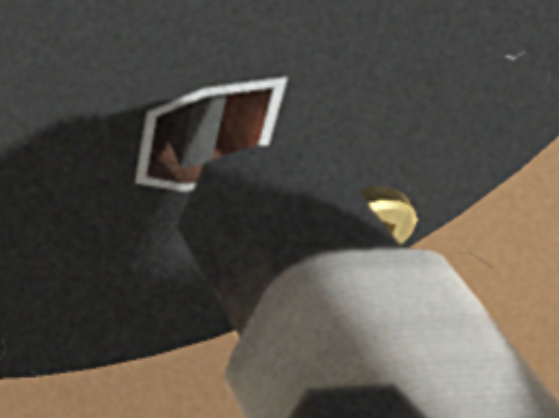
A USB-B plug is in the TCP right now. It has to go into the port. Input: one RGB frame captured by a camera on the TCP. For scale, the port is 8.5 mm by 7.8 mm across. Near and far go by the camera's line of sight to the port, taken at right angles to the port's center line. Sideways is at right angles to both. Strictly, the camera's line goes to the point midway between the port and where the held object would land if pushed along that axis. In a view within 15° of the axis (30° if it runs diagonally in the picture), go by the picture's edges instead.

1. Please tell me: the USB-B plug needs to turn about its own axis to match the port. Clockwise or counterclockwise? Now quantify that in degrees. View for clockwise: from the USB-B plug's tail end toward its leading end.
counterclockwise, 11 deg
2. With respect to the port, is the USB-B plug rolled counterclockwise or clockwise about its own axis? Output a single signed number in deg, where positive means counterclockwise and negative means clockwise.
-11
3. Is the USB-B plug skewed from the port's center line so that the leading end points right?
no
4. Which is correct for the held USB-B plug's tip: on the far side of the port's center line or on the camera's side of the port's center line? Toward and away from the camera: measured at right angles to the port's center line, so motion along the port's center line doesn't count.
camera's side
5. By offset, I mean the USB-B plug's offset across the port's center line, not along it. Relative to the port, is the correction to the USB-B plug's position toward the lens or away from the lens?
Away from the lens
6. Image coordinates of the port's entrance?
[205, 140]
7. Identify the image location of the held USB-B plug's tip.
[241, 191]
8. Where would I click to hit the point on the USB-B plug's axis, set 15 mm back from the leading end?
[351, 358]
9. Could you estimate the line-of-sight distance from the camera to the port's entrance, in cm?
8.9 cm
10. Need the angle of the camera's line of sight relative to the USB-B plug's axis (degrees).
49 deg
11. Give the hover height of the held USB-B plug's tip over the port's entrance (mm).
8 mm
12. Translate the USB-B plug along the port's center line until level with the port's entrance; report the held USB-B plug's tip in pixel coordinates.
[205, 115]
